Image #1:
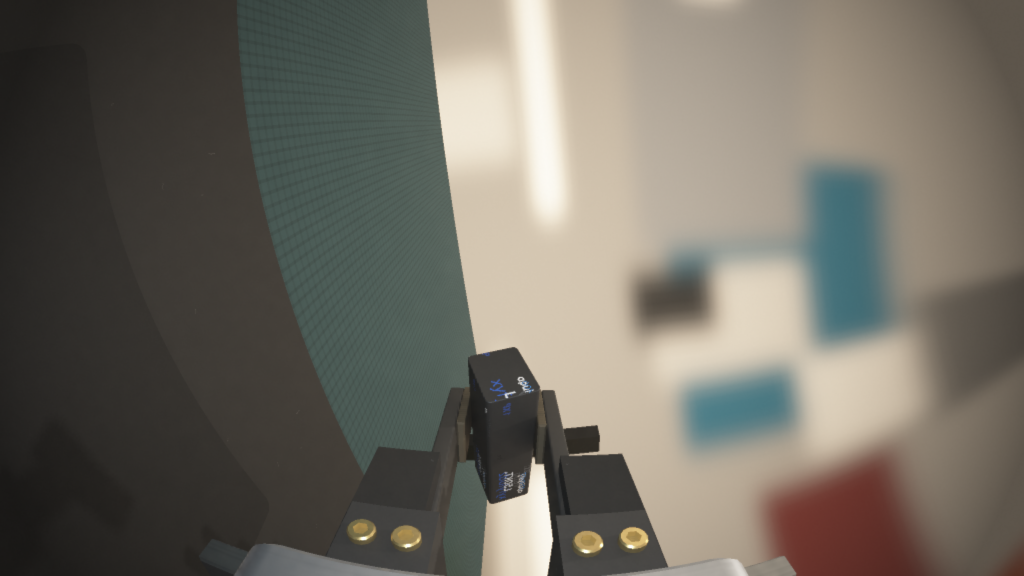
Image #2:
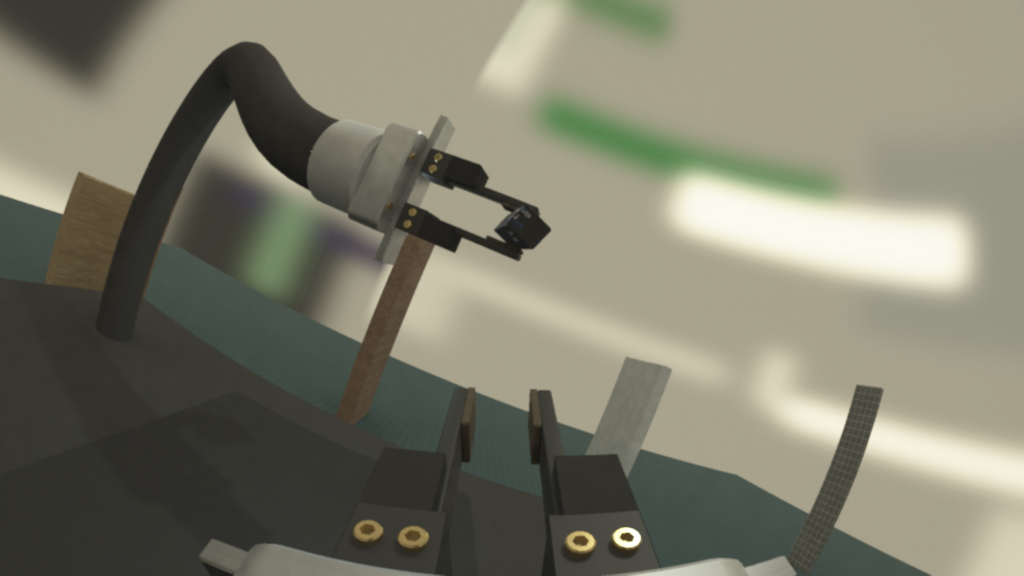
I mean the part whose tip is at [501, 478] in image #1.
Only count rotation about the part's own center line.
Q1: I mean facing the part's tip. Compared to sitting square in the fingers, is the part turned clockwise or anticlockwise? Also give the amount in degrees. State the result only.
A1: Clockwise, 21°
